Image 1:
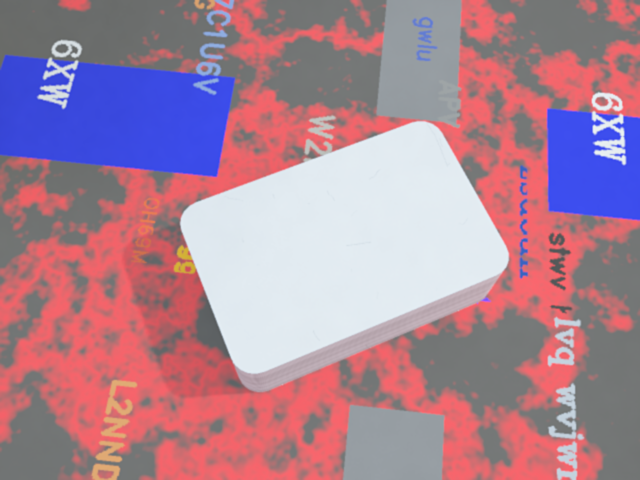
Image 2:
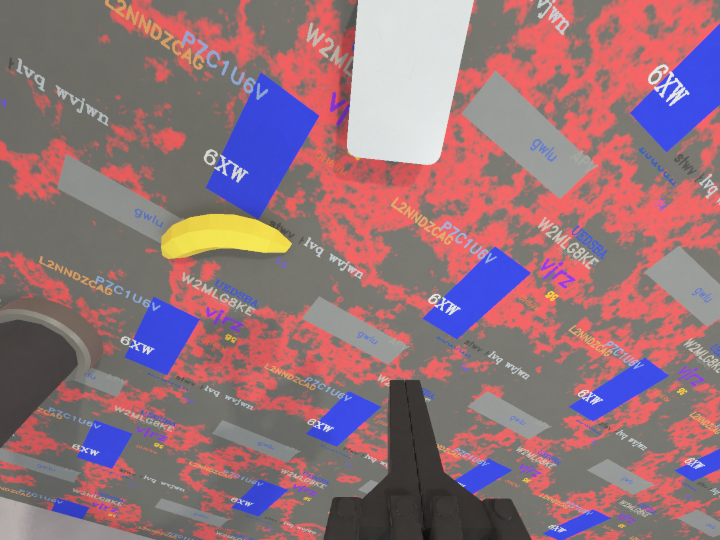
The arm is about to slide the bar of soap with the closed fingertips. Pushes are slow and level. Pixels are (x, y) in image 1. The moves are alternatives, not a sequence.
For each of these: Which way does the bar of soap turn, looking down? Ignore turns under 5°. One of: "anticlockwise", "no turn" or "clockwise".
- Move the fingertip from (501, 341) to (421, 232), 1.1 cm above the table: anticlockwise
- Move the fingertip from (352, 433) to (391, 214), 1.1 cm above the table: anticlockwise
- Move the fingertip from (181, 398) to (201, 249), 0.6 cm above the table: clockwise
